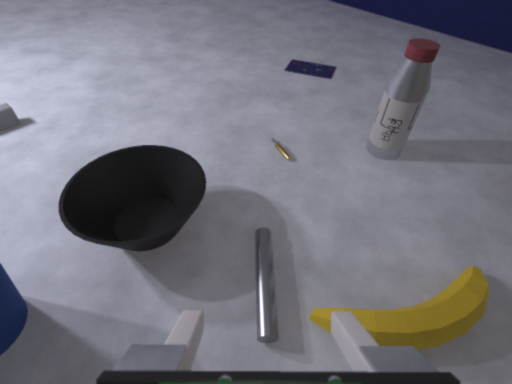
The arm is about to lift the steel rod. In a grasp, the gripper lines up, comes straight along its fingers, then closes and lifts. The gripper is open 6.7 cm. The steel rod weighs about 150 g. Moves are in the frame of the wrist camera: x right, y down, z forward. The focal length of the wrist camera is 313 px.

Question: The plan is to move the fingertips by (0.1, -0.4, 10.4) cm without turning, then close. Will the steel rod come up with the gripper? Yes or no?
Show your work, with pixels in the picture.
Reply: Open fingertips: (225, 266) and (303, 267)
Their height above the table: 0.9 cm
Way in: clear.
The fingers overlap it by 1.6 cm from their tips.
Width at the pads: 1.5 cm
Once gripped, the pads press on it head-on.
Weight: about 150 g
Center of mass: (265, 279)
The pads can hold that.
Answer: Yes

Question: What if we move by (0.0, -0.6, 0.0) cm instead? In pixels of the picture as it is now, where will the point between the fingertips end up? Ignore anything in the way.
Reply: (267, 311)

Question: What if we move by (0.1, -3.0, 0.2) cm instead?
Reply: (269, 264)

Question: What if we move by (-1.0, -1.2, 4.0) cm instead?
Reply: (249, 278)

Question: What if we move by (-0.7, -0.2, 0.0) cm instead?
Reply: (254, 318)

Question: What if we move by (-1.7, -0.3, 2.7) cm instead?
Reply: (237, 298)

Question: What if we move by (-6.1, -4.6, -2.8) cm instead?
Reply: (129, 243)
